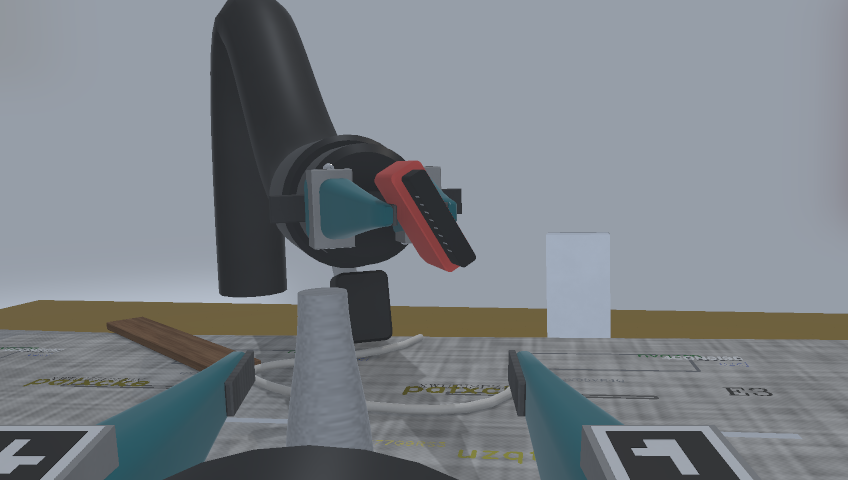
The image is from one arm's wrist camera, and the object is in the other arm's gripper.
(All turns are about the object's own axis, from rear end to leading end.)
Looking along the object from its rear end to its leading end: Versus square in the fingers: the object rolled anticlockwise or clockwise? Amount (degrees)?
clockwise, 30.4 degrees

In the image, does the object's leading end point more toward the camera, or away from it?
toward

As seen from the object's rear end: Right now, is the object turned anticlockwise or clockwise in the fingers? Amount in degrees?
clockwise, 30.4 degrees

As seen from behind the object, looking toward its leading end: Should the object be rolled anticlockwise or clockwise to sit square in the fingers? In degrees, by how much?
anticlockwise, 30.4 degrees

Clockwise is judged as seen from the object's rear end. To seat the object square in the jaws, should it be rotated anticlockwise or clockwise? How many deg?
anticlockwise, 30.4 degrees
